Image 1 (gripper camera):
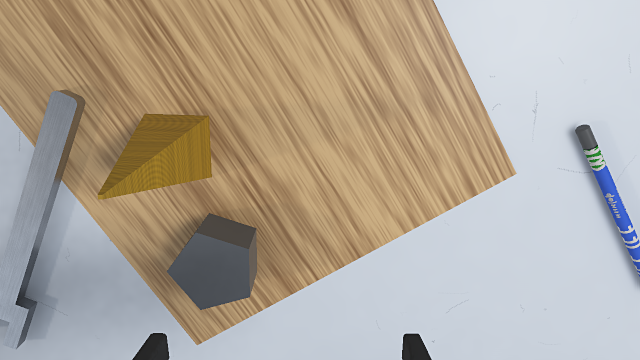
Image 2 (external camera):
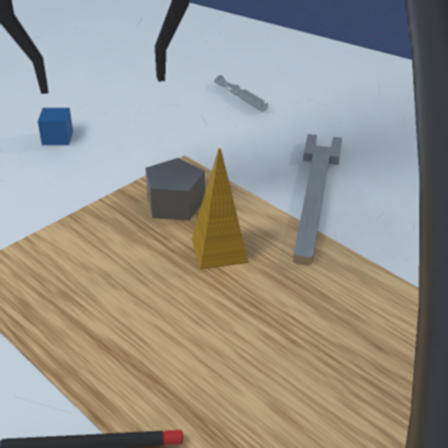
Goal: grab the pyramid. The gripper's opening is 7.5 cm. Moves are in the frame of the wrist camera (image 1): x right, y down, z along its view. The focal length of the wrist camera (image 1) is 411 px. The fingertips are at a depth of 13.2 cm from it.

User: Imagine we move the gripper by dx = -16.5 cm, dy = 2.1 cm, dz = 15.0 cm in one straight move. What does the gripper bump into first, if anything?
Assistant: The wrench

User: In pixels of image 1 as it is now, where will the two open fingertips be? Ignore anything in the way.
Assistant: [7, 289] and [117, 289]

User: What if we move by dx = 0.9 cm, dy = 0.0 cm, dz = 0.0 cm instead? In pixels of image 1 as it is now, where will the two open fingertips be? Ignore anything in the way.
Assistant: [195, 346] and [430, 346]

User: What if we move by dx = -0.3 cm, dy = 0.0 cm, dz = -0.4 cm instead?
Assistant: [152, 351] and [394, 352]

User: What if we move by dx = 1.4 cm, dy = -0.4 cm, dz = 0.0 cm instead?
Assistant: [211, 334] and [445, 334]

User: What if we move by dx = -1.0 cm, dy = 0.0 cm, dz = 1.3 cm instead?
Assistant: [153, 331] and [366, 331]
